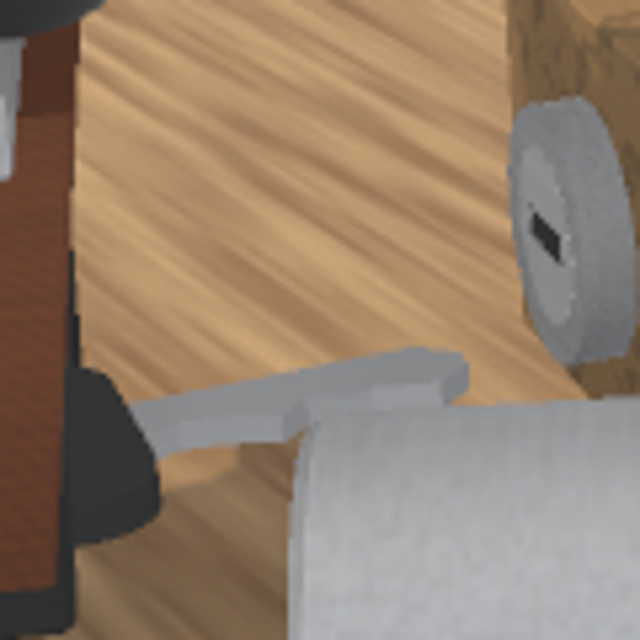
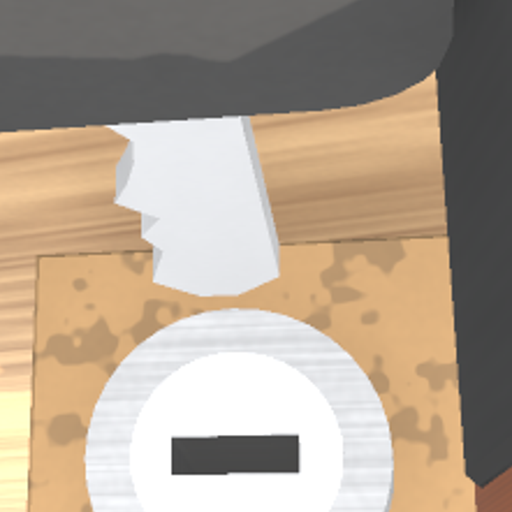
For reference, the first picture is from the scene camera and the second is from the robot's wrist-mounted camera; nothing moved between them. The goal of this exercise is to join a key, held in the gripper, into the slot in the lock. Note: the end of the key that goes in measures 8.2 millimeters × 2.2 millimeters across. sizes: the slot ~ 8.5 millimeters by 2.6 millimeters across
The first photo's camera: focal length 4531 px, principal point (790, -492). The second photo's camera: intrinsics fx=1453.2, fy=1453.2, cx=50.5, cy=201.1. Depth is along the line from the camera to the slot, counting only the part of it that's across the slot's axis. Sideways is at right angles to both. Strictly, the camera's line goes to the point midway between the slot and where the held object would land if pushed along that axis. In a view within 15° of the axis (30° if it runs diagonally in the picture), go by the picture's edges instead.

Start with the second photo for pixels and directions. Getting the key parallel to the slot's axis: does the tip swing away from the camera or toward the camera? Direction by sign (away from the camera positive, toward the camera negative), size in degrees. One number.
1.4
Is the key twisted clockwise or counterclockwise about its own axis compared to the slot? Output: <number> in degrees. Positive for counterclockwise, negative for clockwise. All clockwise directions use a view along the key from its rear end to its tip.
-0.1
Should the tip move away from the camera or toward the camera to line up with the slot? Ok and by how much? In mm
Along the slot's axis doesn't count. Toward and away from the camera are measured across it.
toward, 9.2 mm
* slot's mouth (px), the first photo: (545, 235)
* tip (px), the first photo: (464, 370)
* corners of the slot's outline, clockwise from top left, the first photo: (529, 202), (560, 237), (562, 268), (530, 233)
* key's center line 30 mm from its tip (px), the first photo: (86, 447)
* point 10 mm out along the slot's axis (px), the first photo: (422, 256)
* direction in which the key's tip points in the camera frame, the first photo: [0.94, -0.14, 0.32]
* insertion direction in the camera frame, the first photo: [0.94, -0.11, 0.33]
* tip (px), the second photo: (219, 279)
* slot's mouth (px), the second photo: (235, 454)
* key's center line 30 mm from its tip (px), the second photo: (139, 53)
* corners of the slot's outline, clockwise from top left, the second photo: (171, 437), (299, 434), (300, 473), (171, 475)
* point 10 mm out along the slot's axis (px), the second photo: (216, 419)
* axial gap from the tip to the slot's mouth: 7.2 mm
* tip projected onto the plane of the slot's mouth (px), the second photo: (232, 313)
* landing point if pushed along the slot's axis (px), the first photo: (552, 354)
